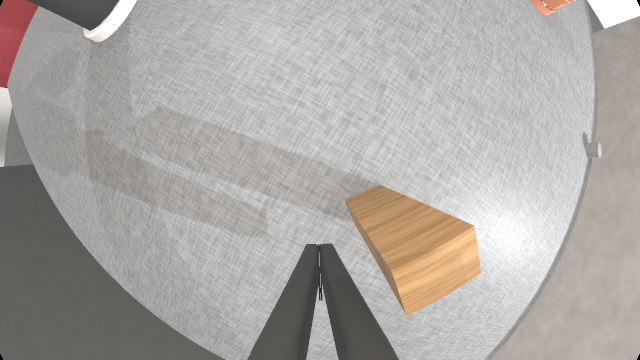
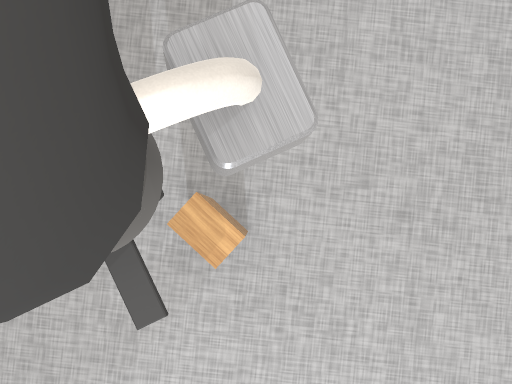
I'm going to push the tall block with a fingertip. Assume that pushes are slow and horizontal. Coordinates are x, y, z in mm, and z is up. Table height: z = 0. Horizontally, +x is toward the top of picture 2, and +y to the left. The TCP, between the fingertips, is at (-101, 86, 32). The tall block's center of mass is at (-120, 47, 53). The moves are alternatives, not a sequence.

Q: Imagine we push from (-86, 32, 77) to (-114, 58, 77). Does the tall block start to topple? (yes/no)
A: yes

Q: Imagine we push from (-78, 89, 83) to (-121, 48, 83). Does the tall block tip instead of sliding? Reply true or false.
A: true
